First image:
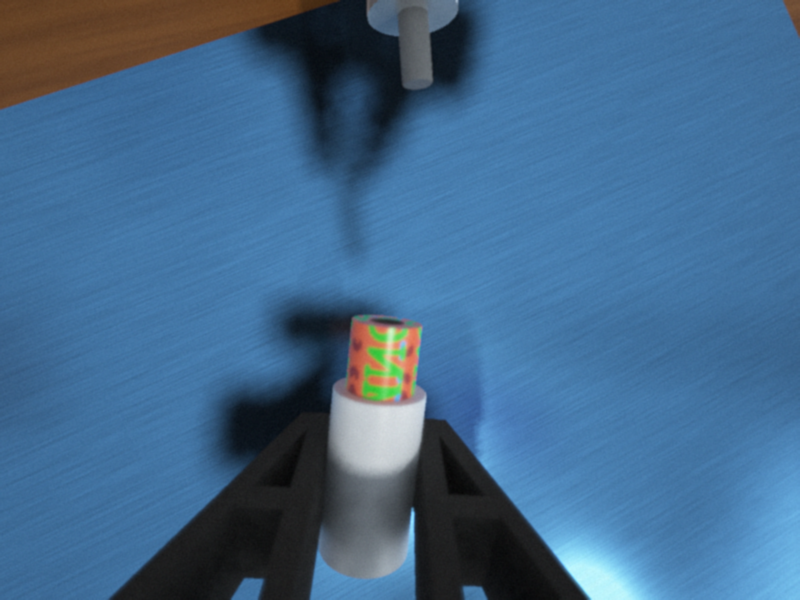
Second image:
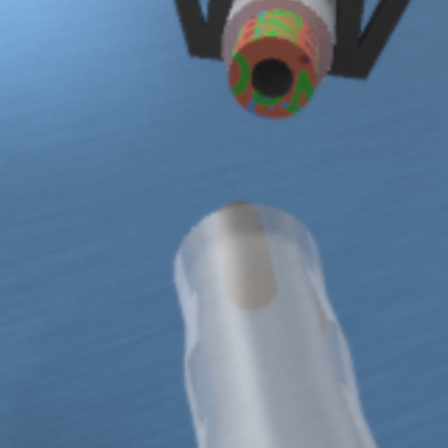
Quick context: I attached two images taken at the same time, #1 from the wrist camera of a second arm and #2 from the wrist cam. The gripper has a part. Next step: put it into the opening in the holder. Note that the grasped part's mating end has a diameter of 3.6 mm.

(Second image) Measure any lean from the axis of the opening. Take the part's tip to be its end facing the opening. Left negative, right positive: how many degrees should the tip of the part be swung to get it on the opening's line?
11°
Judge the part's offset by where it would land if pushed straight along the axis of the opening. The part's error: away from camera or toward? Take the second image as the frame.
Away from the camera.
